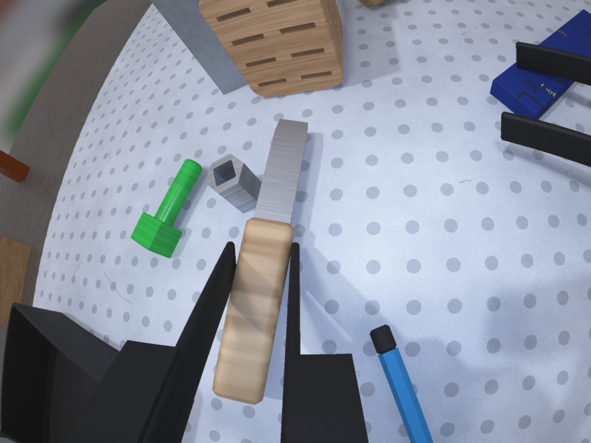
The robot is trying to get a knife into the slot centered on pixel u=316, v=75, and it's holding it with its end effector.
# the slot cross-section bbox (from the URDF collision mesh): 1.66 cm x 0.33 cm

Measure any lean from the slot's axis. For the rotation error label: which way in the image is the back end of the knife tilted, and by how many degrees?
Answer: Left, 5°

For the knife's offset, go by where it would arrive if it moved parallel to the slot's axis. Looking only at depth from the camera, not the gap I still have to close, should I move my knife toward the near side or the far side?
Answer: Toward the near side.

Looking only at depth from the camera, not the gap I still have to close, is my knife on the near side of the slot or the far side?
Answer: It's on the far side.

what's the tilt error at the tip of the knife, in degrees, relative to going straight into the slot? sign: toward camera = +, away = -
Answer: +2°

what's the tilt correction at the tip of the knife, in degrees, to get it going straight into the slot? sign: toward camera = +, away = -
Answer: -2°

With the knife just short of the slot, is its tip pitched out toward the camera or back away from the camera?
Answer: Out toward the camera

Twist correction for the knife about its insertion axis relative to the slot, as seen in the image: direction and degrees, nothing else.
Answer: counterclockwise 18°

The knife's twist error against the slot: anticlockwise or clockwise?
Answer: The twist error is clockwise.

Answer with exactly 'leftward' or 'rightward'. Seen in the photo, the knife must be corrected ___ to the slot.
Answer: rightward
